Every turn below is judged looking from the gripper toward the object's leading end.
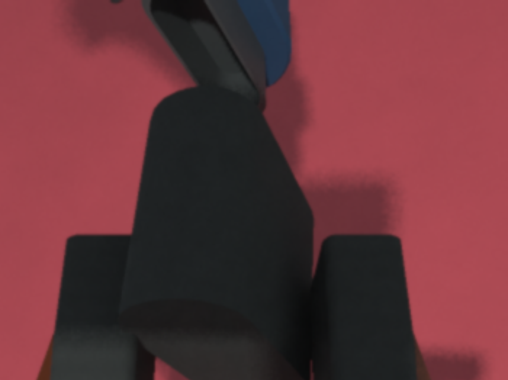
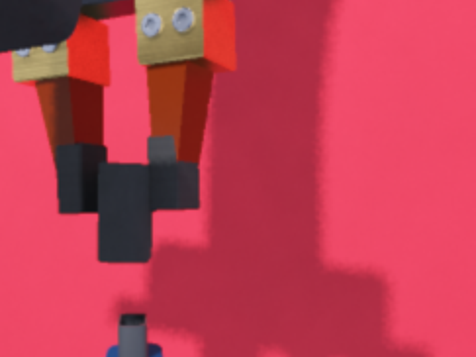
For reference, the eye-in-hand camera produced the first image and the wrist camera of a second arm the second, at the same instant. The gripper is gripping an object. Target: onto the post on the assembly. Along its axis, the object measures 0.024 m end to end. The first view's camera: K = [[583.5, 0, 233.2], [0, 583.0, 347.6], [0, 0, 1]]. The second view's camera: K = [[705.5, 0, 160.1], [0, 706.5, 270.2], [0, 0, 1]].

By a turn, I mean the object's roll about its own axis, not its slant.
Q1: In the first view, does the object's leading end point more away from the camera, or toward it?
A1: away
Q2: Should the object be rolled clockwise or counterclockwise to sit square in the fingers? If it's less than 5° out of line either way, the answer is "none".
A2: clockwise
